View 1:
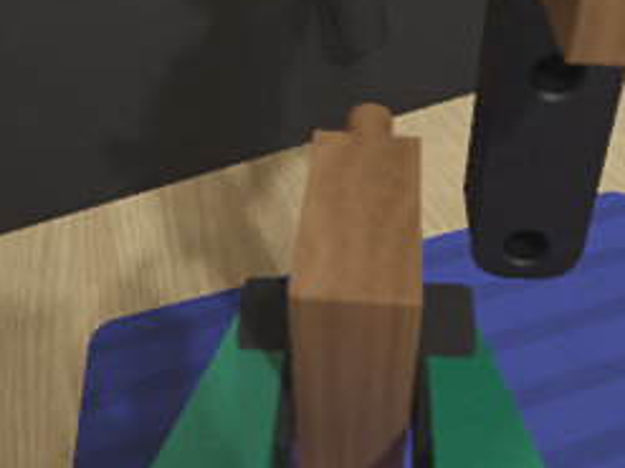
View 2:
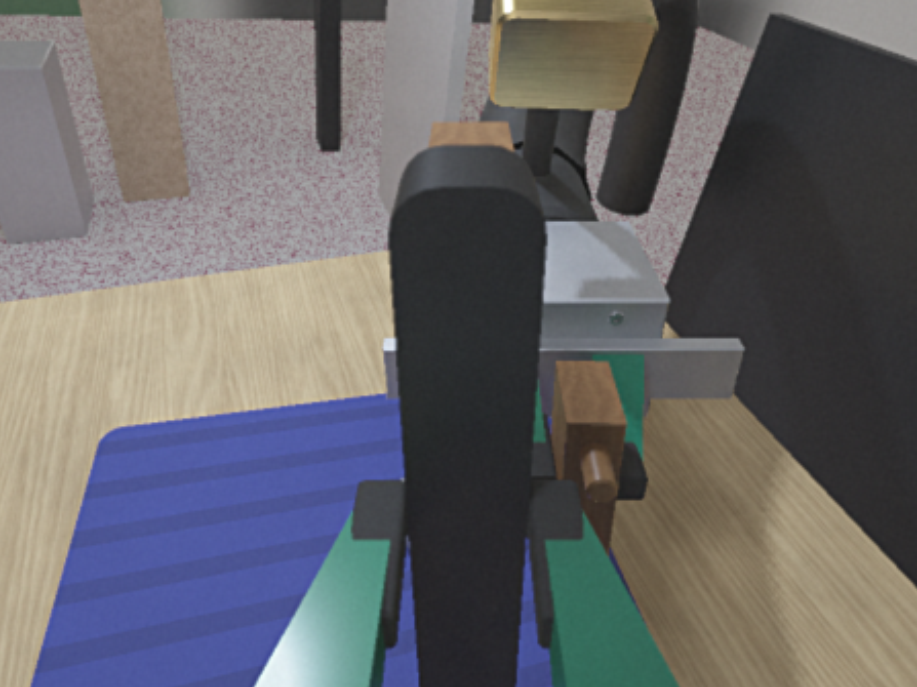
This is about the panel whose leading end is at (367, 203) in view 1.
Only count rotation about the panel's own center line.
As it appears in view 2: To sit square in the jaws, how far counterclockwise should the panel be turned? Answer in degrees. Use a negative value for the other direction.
0
